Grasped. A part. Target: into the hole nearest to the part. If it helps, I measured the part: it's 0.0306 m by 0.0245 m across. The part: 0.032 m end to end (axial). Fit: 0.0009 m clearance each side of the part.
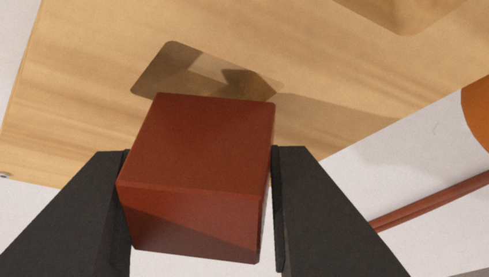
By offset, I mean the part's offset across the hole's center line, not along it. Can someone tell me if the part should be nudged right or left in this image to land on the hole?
It should be nudged left.
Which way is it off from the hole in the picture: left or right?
Right
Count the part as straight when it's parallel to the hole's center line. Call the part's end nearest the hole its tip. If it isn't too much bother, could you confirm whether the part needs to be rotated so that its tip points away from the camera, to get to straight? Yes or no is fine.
No
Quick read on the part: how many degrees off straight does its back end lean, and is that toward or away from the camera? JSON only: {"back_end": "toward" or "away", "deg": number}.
{"back_end": "toward", "deg": 20}
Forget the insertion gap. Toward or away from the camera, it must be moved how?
Toward the camera
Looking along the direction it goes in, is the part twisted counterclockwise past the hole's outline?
Yes.
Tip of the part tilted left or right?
Right
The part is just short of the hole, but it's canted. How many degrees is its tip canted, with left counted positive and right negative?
-9°
